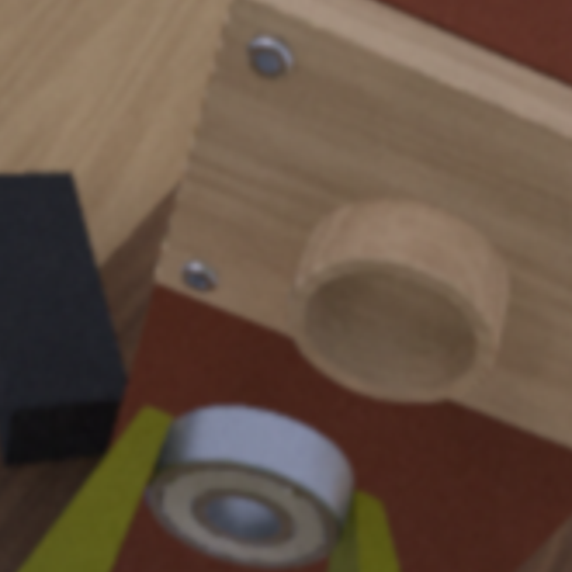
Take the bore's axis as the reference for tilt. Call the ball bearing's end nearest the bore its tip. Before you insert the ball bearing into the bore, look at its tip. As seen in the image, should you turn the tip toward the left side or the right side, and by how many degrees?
The right side, 3 degrees
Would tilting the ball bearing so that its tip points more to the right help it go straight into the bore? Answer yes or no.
yes
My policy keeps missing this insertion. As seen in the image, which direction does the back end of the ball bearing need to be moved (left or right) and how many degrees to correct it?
Left, 3 degrees
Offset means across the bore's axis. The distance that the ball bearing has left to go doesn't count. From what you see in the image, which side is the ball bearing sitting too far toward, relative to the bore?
The left
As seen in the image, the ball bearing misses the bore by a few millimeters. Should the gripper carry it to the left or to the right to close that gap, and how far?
To the right, 9.5 mm
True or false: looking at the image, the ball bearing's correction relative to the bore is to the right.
True
